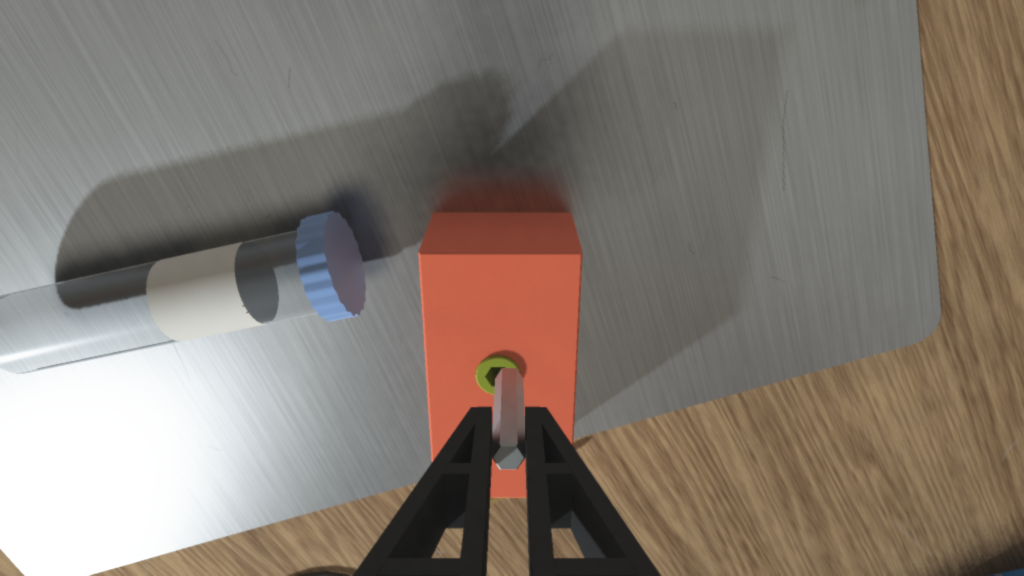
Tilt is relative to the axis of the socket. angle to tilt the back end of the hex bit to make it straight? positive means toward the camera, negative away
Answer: -5°
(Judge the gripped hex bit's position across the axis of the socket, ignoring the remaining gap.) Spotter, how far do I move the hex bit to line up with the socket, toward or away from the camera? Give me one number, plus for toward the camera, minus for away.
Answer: -13 mm
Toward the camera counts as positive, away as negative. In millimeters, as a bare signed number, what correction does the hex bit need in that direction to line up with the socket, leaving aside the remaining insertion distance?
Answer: -13
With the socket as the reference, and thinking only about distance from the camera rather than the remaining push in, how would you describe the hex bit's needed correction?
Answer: Further from the camera
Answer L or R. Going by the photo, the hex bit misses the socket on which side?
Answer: R
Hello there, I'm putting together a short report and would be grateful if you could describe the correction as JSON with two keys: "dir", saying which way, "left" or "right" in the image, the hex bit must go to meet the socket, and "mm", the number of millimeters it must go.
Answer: {"dir": "left", "mm": 3}
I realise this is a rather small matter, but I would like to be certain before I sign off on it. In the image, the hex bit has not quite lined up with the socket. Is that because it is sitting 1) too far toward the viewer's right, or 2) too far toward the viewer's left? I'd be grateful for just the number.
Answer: 1
